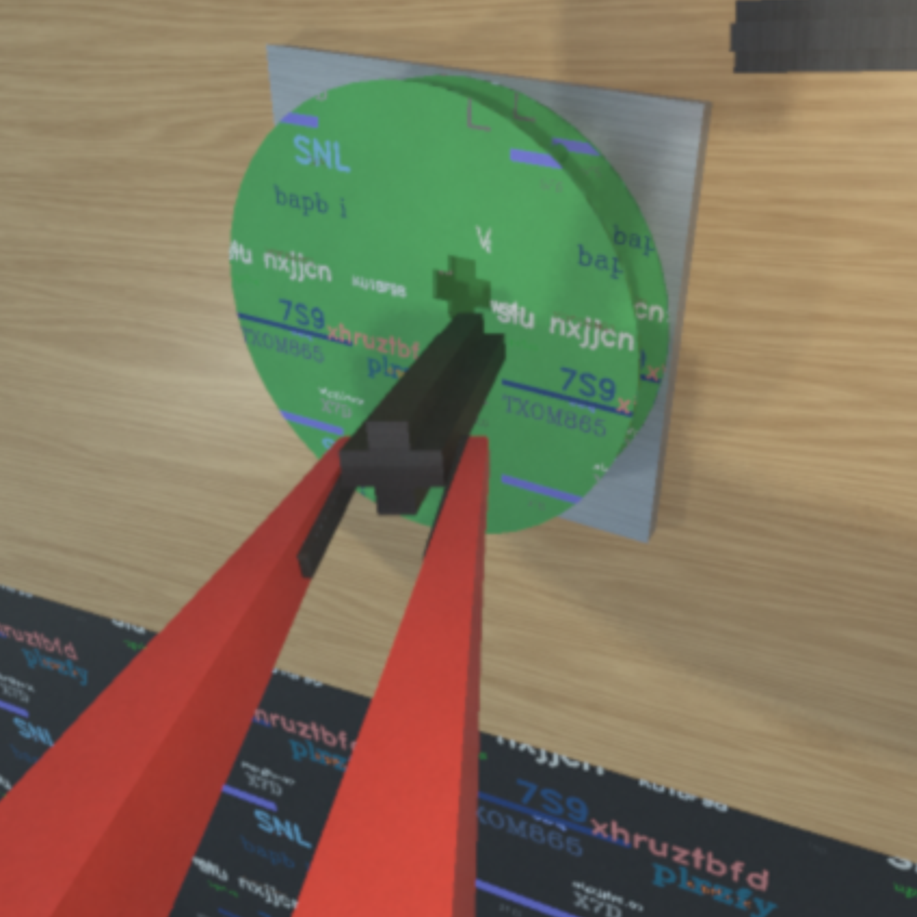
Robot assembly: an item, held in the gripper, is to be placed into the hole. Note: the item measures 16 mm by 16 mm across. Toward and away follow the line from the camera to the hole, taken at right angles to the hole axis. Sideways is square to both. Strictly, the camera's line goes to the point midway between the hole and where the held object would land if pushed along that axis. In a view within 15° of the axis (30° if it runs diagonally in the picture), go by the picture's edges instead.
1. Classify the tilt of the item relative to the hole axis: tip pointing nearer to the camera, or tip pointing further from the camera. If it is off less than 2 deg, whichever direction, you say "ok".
Further

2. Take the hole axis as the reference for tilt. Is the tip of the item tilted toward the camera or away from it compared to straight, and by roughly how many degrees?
Away from the camera, 20°

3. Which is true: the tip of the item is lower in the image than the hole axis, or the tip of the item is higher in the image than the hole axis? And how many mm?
Lower, 13.4 mm

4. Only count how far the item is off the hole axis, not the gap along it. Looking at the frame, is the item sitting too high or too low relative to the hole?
Too low

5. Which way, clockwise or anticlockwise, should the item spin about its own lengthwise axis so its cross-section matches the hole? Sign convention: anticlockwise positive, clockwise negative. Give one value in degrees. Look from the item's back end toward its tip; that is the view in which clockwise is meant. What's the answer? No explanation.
-6

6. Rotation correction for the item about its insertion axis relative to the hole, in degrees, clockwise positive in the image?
+6

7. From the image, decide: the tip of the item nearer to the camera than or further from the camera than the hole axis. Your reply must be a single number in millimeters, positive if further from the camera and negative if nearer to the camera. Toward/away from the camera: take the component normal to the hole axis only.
-13.2
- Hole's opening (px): [461, 289]
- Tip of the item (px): [472, 345]
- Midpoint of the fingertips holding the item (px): [417, 444]
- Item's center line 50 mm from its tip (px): [425, 417]
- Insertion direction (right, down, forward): [0.35, -0.41, 0.84]
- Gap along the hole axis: 26.3 mm
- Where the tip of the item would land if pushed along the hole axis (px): [522, 313]
